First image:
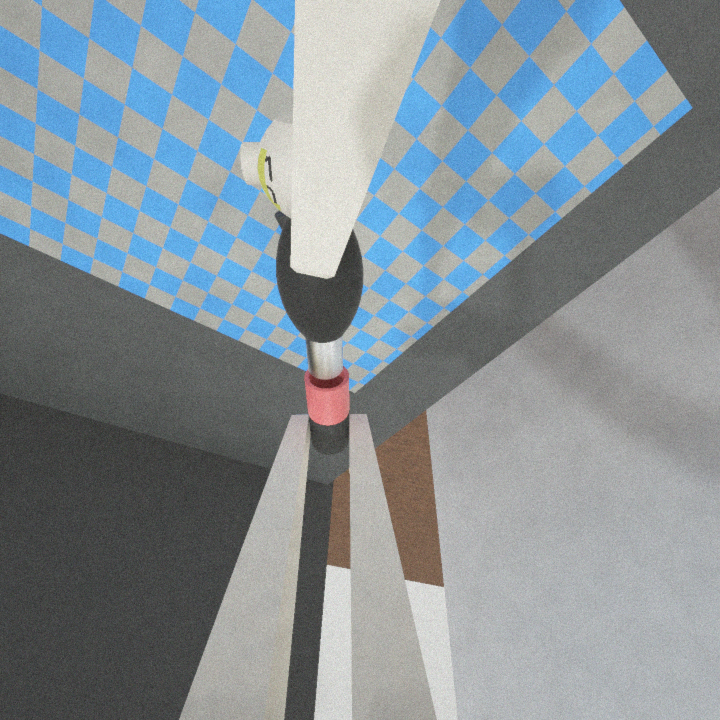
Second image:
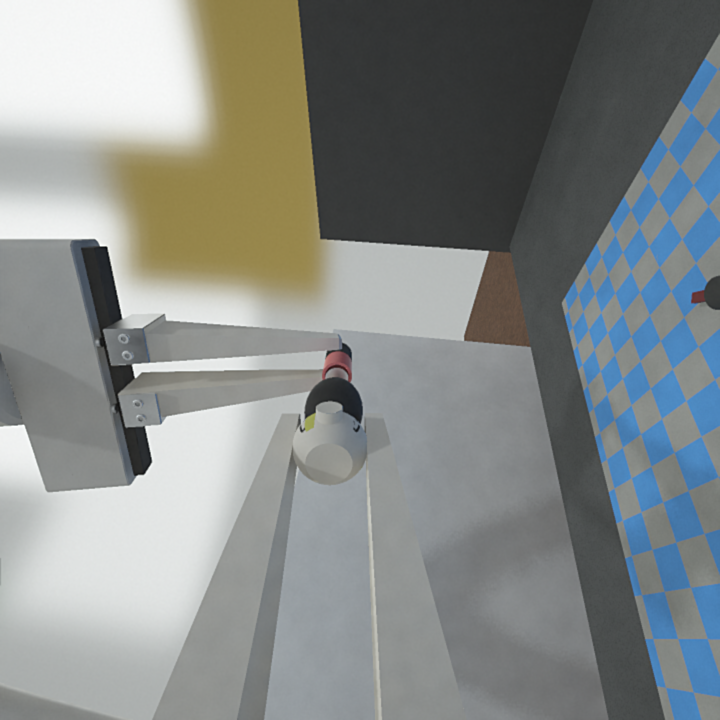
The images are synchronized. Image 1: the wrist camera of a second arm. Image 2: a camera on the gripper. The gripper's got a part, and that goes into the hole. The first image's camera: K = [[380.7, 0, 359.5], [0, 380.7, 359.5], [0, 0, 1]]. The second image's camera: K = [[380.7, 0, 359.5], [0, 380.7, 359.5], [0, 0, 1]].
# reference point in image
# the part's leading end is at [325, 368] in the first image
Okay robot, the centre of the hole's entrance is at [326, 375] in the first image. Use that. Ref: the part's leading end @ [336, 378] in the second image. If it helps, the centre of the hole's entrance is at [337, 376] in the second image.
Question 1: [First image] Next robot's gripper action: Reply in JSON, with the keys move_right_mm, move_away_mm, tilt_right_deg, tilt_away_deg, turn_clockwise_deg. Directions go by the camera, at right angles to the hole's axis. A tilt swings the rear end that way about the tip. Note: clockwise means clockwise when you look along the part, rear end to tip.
{"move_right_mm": 0.2, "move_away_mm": 0.0, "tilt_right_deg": 0, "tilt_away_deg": 0, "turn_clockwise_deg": 0}
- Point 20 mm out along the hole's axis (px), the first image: [323, 325]
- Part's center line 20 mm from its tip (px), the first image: [322, 316]
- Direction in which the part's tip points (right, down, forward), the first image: [-0.01, 0.76, 0.64]
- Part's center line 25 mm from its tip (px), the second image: [334, 401]
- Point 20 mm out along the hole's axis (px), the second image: [335, 393]
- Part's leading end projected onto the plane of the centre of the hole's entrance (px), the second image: [337, 375]
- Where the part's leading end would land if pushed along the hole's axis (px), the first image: [326, 375]
